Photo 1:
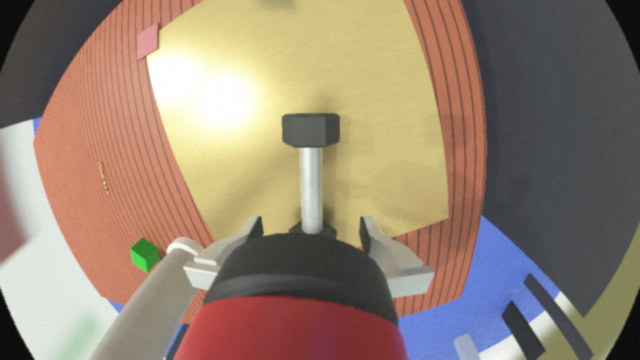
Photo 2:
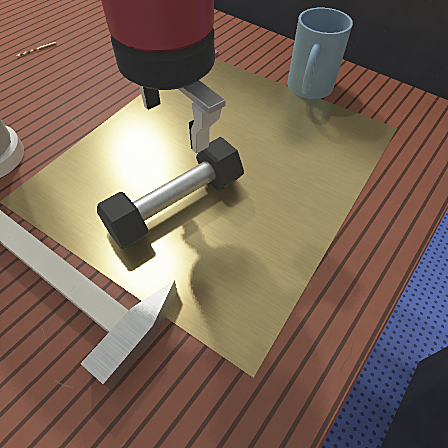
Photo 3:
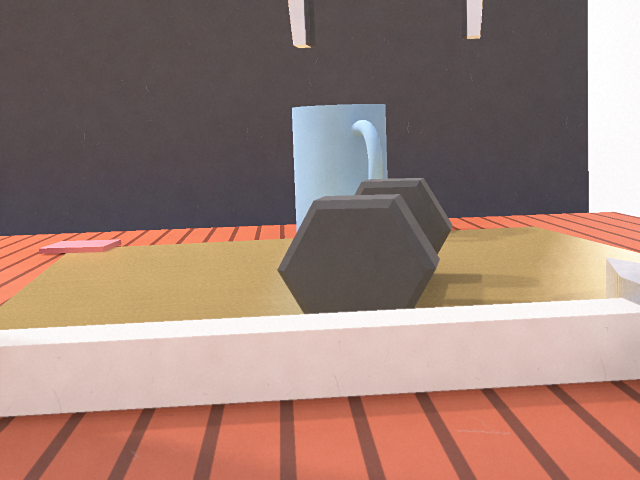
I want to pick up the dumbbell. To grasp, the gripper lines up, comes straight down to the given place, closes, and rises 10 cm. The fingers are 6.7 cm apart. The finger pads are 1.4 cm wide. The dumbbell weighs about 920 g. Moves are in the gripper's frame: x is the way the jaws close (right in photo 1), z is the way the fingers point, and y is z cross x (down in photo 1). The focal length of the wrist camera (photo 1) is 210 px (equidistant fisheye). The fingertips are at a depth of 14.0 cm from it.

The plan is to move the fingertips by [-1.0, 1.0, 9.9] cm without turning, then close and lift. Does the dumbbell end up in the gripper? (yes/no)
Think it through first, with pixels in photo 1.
Open fingertips: [278, 187] and [336, 186]
Their height above the table: 1.6 cm
Way in: clear.
The fingers overlap it by 2.1 cm from their tips.
Width at the pads: 2.3 cm
Once gripped, the pads press on it head-on.
Weight: about 920 g
Center of mass: [311, 189], 0.1 cm horizontally from the middle of where it's gripped
The pads can hold that.
Answer: yes

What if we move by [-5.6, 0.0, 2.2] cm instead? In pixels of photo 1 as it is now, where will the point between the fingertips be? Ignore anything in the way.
[244, 209]

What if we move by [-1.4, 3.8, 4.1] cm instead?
[299, 236]

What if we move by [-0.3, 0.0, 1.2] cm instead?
[307, 217]

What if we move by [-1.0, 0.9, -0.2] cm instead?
[296, 237]
